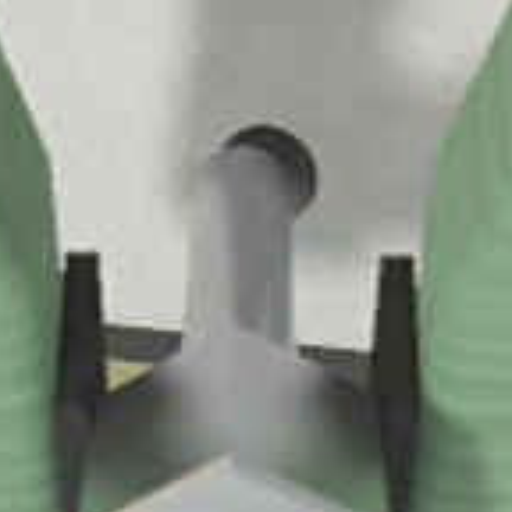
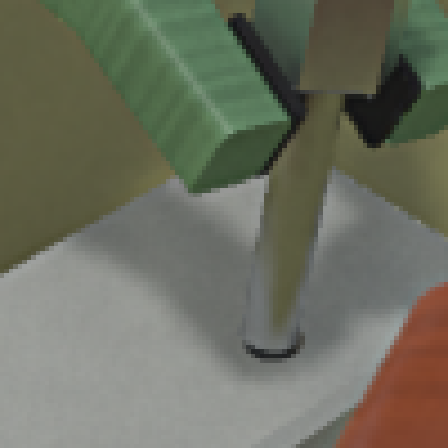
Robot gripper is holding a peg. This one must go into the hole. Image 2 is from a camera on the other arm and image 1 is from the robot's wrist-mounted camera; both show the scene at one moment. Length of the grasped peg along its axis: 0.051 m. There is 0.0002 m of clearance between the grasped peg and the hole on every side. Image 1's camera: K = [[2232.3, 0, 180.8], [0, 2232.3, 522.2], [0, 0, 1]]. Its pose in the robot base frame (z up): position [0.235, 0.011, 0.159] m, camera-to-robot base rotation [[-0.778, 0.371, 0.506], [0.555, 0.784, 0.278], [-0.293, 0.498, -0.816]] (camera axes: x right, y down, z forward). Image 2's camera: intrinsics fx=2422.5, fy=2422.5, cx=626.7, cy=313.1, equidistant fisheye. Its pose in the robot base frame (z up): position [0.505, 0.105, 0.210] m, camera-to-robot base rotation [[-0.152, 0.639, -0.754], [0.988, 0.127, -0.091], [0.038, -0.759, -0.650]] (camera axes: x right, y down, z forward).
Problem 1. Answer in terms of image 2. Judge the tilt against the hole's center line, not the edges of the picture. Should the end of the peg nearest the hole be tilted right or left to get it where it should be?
right
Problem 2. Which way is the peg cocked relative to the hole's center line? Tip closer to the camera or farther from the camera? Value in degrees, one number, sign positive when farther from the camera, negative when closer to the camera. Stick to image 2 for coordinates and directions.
-9
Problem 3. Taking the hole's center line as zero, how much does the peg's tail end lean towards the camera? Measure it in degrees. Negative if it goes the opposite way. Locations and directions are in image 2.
-9
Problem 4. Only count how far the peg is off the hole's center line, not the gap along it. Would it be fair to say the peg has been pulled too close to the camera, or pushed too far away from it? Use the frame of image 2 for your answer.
pulled
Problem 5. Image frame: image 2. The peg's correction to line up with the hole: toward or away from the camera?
Away
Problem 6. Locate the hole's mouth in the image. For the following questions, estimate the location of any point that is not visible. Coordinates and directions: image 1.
(267, 175)
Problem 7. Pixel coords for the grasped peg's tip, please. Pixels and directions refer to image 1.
(241, 191)
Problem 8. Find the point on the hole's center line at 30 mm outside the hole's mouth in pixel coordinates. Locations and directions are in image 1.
(131, 367)
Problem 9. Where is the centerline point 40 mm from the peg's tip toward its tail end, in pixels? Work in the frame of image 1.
(236, 498)
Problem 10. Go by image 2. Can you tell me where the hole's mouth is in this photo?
(274, 340)
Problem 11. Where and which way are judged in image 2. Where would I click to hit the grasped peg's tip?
(268, 337)
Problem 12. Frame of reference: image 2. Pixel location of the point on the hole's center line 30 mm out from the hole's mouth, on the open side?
(259, 136)
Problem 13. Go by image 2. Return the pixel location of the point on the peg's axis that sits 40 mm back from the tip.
(327, 31)
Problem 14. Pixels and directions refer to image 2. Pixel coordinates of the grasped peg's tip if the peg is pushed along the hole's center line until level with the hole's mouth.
(268, 348)
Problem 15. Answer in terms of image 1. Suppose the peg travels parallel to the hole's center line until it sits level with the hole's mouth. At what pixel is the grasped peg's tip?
(248, 182)
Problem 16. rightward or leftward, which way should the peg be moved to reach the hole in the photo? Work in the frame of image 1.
rightward
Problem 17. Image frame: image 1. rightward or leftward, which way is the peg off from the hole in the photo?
leftward
